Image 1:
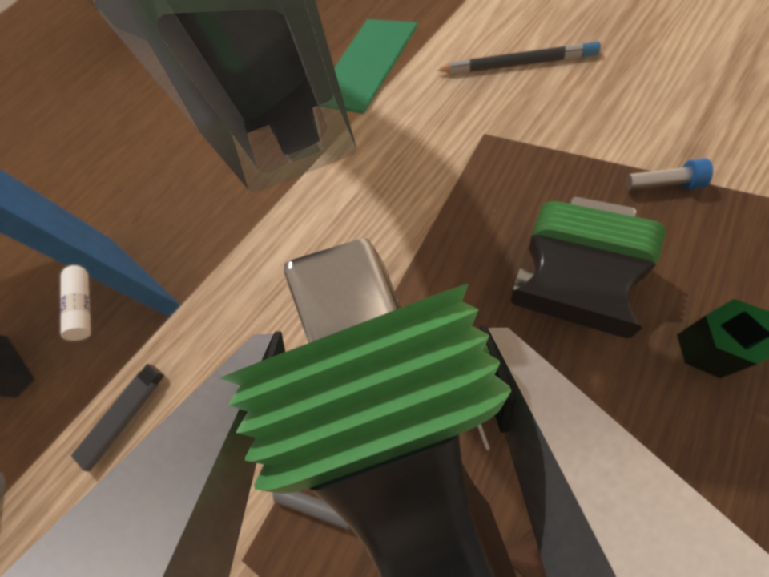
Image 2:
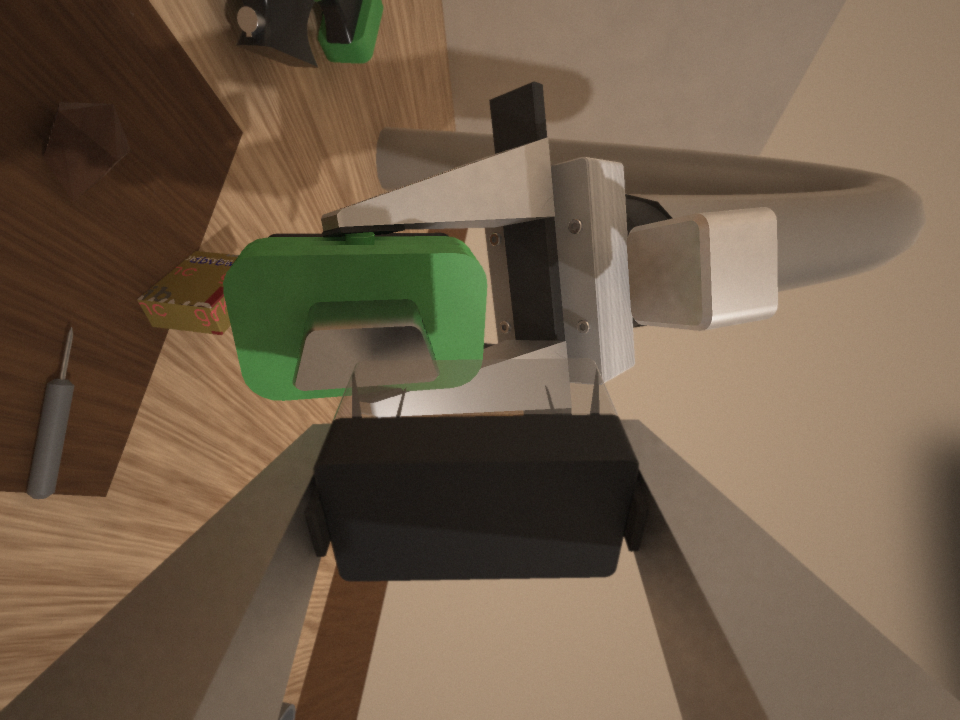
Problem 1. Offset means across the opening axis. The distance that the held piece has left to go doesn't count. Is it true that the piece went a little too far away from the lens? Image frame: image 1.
Yes
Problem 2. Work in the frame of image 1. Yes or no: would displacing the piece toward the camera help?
Yes
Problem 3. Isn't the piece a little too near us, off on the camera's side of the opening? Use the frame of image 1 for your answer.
No
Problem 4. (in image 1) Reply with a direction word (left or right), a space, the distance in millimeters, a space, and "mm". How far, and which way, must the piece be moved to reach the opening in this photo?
left 2.9 mm
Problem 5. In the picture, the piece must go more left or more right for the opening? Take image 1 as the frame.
More left
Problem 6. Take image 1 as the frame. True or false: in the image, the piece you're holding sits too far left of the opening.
False
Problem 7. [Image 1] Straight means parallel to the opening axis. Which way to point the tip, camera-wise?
Away from the camera.
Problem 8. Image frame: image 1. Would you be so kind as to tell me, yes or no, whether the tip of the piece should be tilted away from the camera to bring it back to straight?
Yes
